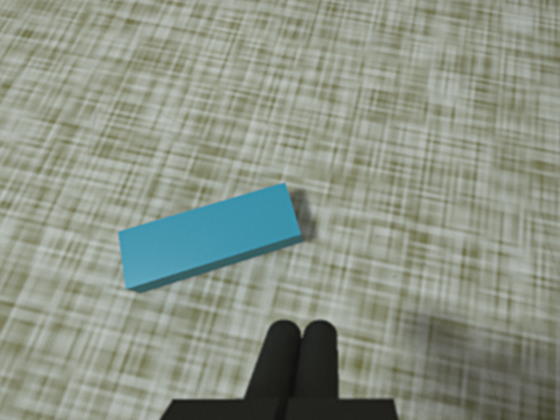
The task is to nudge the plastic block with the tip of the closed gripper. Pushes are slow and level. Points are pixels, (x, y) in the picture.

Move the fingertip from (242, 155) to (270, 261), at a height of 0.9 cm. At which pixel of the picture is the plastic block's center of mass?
(214, 237)

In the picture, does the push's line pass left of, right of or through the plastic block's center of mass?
Right of it

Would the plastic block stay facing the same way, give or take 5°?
No.
